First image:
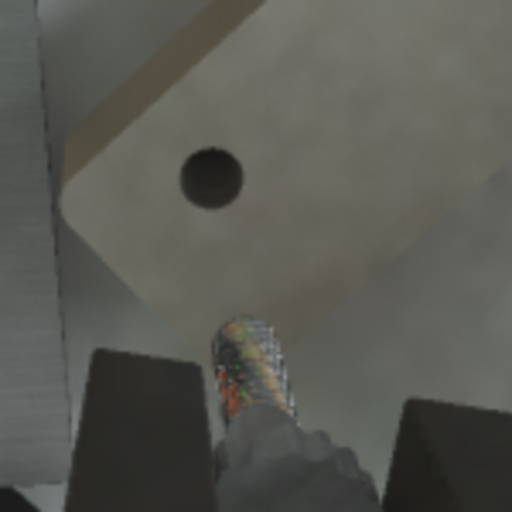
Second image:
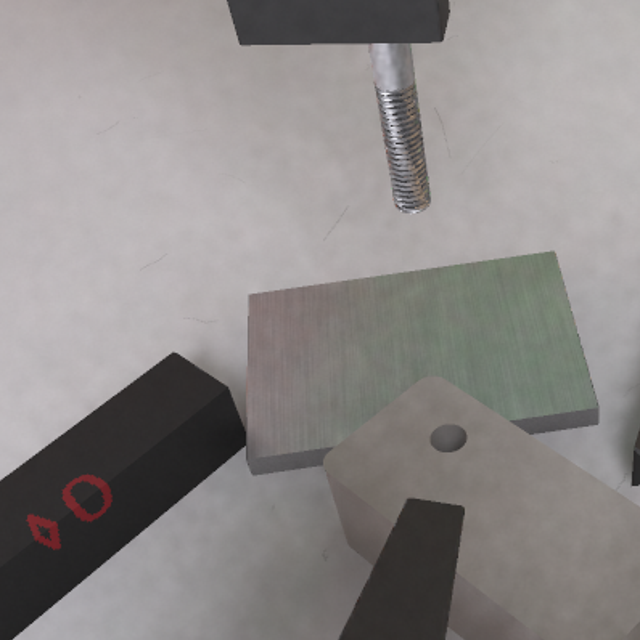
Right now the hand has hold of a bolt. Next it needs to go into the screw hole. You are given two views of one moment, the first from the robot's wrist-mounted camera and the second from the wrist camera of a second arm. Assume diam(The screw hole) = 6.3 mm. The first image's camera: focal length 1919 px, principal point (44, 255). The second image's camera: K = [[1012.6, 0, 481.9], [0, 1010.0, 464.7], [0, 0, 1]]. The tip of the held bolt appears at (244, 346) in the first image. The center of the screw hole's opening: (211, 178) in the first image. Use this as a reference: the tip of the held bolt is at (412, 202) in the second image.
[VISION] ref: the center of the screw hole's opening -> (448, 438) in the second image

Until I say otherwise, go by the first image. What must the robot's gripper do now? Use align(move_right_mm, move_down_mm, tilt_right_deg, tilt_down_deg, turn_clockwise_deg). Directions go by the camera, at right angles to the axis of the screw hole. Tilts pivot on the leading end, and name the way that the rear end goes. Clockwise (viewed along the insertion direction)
align(-0.1, -0.1, 0, 0, 0)
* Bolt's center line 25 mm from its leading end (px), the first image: (271, 483)
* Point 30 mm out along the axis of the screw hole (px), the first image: (229, 270)
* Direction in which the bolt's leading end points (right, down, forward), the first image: [0.03, -0.29, 0.96]
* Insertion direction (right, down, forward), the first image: [0.03, -0.29, 0.96]
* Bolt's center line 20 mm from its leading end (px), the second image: (392, 61)
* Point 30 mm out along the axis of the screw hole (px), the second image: (429, 306)
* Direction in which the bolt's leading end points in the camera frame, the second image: [0.07, 0.62, 0.78]
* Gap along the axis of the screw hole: 48 mm
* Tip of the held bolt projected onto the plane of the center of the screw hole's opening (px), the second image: (447, 438)
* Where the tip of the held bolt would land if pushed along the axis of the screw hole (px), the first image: (212, 179)
